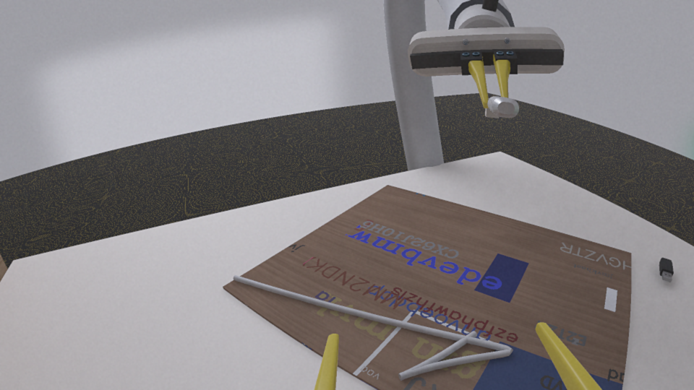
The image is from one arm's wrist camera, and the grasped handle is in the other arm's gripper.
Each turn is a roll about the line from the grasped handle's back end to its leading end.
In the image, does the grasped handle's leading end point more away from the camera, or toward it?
toward

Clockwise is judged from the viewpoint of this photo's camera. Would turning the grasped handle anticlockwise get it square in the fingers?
yes
